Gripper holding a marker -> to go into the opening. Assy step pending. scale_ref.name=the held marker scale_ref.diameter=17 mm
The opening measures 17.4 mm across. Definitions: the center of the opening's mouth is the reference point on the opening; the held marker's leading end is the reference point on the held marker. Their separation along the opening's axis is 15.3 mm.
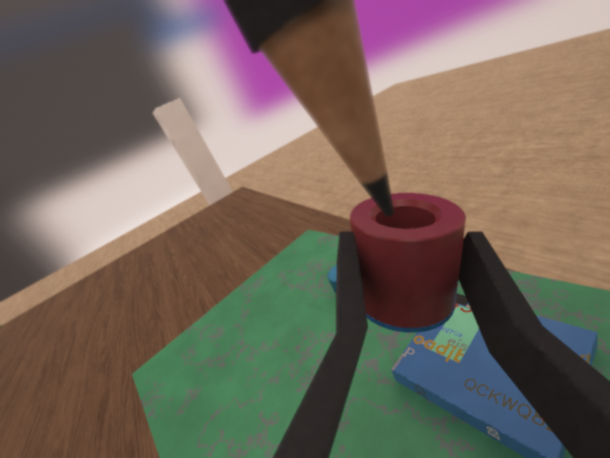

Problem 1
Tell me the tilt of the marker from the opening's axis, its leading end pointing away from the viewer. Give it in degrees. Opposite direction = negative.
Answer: 7

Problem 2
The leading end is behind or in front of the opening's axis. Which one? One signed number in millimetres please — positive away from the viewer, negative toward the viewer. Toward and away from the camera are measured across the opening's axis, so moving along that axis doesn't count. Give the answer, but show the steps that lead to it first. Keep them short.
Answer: Leading end at (389, 213), opening at (404, 212)
Gap along the axis ≈ 15.3 mm
Pushed straight in, it lands at (389, 280)
Its miss has a component of 66.1 px toward the viewer
Scale that way ≈ 1.97 px/mm
Offset = 66.1 / 1.97 = 33.6 mm
Answer: -33.6

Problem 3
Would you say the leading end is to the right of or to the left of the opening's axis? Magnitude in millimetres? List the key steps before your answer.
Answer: Leading end at (389, 213), opening at (404, 212)
Gap along the axis ≈ 15.3 mm
Pushed straight in, it lands at (389, 280)
Its miss has a component of 13.5 px to the left
Scale that way ≈ 4.09 px/mm
Offset = 13.5 / 4.09 = 3.3 mm
Answer: left, 3.3 mm

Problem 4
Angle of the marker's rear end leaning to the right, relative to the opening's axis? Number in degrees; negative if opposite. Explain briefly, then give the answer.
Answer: Leading end at (389, 213)
30 mm back along its center line: (316, 49)
If it were straight, that would be at (389, 23)
The difference has a component of 71.3 px to the left
At about 7.04 px/mm, that's 71.3 / 7.04 = 10.1 mm
Its rear end leans asin(10.1 / 30) = 20° that way, so its leading end points to the right
Answer: -20

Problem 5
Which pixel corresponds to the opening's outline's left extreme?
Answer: (375, 212)

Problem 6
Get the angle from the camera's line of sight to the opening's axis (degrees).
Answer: 65 degrees

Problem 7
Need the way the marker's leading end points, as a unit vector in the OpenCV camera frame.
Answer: [0.46, 0.78, 0.42]
